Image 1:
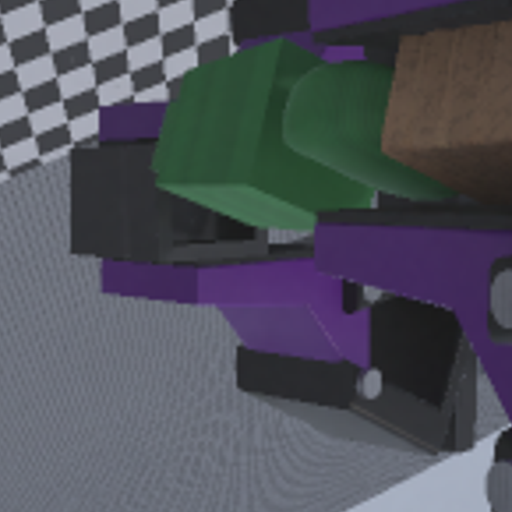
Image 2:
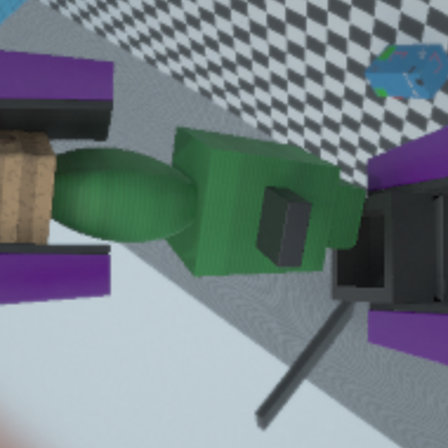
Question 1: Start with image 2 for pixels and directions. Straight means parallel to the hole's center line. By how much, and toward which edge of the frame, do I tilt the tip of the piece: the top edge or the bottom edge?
2° toward the top edge
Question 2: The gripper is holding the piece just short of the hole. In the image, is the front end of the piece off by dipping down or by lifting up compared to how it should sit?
down
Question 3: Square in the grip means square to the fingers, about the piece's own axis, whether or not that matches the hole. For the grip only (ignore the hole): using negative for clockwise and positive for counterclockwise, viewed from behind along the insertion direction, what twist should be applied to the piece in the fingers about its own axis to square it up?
20°
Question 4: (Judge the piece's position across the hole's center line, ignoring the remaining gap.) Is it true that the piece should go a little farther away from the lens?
No
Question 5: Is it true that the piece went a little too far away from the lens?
Yes
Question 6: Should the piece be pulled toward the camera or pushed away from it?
pulled
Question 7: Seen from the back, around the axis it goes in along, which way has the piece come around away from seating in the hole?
Clockwise
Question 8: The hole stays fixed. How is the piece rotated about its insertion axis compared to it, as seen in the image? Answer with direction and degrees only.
clockwise 20 degrees
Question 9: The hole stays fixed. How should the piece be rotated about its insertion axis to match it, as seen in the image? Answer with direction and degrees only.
counterclockwise 20 degrees
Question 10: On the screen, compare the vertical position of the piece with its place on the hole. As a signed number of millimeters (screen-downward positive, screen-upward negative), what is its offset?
-6.2 mm
